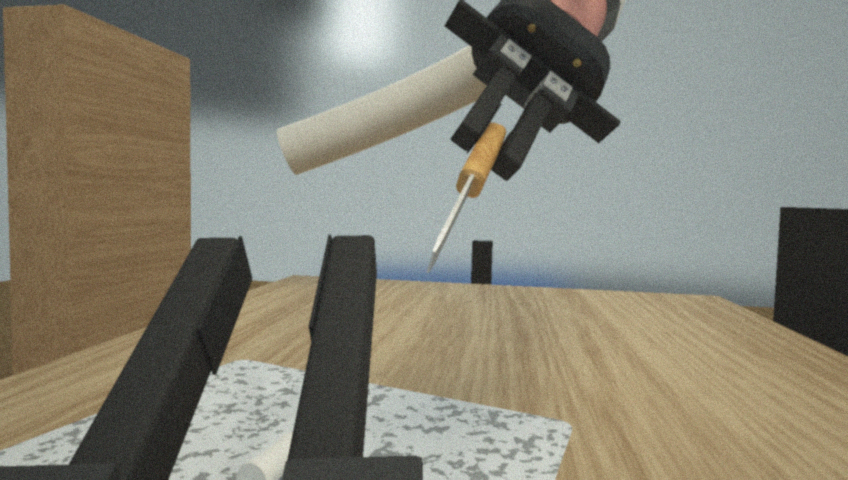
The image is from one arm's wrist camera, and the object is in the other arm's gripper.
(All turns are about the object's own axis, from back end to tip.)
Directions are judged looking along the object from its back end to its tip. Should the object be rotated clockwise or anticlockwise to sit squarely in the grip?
Anticlockwise
